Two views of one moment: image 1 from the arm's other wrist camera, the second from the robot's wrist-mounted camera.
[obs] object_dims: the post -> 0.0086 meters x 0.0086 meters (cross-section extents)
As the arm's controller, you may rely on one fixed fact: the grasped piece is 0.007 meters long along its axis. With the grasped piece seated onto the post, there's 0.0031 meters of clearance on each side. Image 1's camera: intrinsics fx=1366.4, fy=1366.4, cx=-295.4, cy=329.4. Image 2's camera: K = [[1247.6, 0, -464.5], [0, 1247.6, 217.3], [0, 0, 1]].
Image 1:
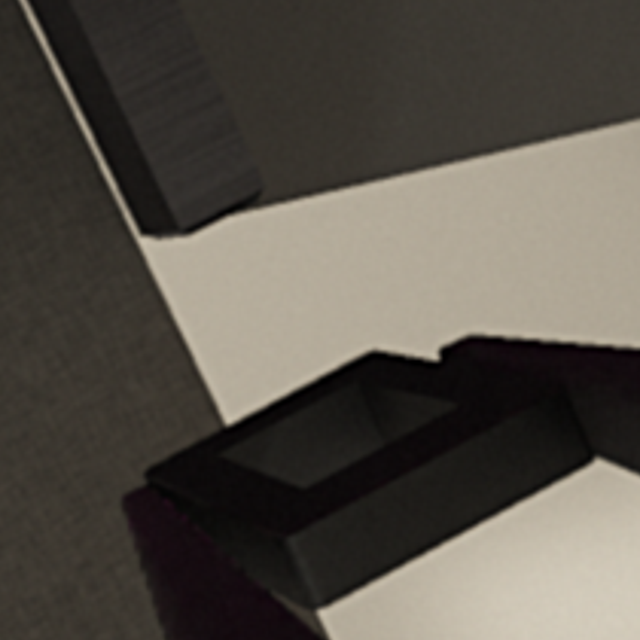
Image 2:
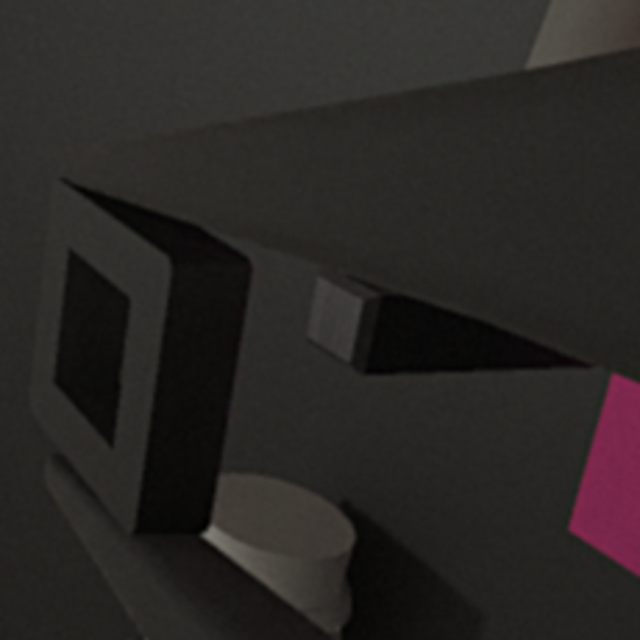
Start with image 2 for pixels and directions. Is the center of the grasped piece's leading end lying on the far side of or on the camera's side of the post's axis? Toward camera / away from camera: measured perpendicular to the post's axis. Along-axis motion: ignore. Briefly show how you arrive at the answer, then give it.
Image 2: leading end at (162,344), post at (333,319)
Image 1: leading end at (331,431), post at (206,221)
Let g be the gap along the axis, d the offset away from image 2's camera, and s the offset downward in image 2
s ≈ 1.9 mm
In image 2 it looks 13.9 mm out along the axis: 0.82 g + 0.58 d = 13.9
In image 1 it looks 21.0 mm out along the axis: 0.99 g - 0.14 d = 21.0
Solving: g = 20.5 mm, d = -5.0 mm
Answer: Camera's side
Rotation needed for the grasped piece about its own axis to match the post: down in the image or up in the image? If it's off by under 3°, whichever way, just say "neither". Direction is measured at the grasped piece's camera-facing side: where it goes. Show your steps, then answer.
Across its leading end, its midline runs from (144,466) to (181,212)
Matched to the post, that would run from (144,465) to (182,213)
So it's rolled about 1° up in the image
Answer: neither
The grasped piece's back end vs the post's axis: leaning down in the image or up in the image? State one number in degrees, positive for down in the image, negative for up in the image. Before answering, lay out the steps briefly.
Leading end at (162,344)
10 mm back along its center line: (56,344)
If it were straight, that would be at (60,347)
The difference has a component of 2.8 px up in the image
At about 10.59 px/mm, that's 2.8 / 10.59 = 0.3 mm
Its back end leans asin(0.3 / 10) = 2° that way, so its leading end points down in the image
Answer: -2
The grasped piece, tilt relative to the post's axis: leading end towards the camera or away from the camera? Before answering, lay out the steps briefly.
If it were straight, the grasped piece would be seen about 61° from end-on
It's seen about 65° from end-on
Its back end leans 65 - 61 = 4° away from the camera, so its leading end points towards the camera
Answer: Towards
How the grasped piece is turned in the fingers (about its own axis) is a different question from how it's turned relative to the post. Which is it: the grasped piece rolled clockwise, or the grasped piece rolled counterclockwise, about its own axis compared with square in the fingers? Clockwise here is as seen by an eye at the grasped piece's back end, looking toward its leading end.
Clockwise
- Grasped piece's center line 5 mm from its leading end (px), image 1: (354,481)
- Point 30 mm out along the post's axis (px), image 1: (348,517)
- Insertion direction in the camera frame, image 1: [-0.45, -0.89, -0.05]
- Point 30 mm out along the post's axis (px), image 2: (40,328)
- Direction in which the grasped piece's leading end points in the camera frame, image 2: [1.00, -0.01, -0.02]
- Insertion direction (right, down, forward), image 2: [1.00, -0.03, 0.05]
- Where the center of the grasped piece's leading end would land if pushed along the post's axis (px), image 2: (370,336)
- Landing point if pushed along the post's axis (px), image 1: (230,219)
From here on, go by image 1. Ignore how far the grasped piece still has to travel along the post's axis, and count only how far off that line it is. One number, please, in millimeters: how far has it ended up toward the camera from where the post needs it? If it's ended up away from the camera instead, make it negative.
+4.9 mm
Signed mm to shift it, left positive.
1.8 mm
